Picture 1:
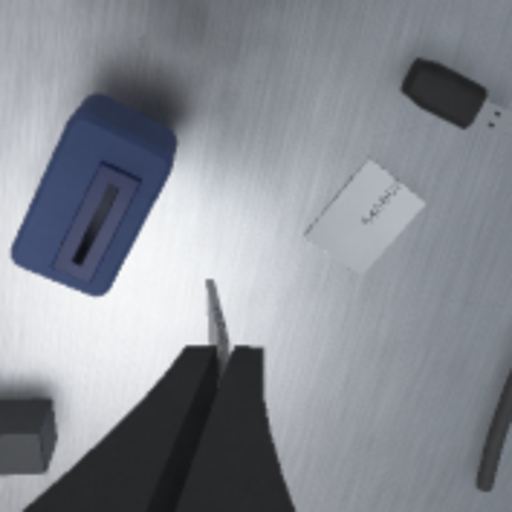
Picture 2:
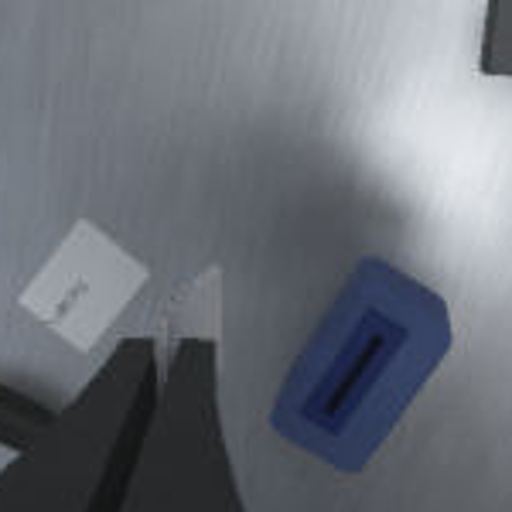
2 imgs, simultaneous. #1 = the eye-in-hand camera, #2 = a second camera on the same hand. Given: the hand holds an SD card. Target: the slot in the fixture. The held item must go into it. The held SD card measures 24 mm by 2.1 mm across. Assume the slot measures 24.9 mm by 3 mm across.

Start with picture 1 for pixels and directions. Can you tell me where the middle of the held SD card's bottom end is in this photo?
(211, 321)

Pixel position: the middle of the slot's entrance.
(95, 225)

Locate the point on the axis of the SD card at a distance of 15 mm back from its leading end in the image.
(218, 350)

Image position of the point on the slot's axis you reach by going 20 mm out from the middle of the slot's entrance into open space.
(81, 257)

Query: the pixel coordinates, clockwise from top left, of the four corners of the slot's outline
(109, 183), (120, 188), (81, 266), (70, 262)

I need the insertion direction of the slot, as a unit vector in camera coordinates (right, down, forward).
[-0.15, -0.45, 0.88]

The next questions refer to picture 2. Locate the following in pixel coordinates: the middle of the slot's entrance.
(352, 375)

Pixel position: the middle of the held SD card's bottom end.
(217, 317)

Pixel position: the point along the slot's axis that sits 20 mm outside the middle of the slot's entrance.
(347, 411)

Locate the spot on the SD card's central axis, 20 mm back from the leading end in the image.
(184, 351)

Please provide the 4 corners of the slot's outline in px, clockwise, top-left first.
(374, 332), (385, 339), (331, 417), (320, 411)

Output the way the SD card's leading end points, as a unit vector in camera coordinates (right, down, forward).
[0.22, -0.28, 0.93]

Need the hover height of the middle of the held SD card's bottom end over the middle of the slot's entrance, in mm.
19.0 mm

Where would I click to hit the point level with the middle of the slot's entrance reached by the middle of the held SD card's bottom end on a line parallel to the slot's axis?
(234, 292)

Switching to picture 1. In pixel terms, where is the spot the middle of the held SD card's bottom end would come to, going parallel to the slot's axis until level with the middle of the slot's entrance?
(212, 288)

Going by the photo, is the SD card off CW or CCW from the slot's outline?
It's off 29.0° CCW.

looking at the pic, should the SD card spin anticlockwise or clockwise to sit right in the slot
clockwise

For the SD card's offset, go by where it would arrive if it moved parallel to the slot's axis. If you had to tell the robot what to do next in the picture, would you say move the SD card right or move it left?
I'd say move it left.

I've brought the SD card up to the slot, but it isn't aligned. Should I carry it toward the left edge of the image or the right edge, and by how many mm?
The left edge, 33.2 mm

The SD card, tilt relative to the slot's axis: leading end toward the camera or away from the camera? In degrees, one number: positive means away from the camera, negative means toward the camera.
+2.4

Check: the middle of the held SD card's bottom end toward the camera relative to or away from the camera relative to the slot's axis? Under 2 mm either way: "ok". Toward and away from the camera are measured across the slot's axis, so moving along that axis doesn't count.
away

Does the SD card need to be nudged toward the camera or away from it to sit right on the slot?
Toward it

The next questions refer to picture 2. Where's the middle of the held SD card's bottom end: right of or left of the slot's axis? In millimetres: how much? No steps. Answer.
left, 33.7 mm
